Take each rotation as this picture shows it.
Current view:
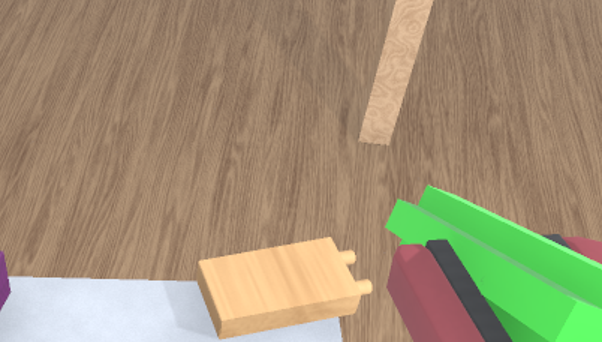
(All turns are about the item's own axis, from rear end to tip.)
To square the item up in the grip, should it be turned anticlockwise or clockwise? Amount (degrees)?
21.2 degrees anticlockwise
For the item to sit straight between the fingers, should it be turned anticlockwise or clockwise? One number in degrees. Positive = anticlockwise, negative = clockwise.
21.2
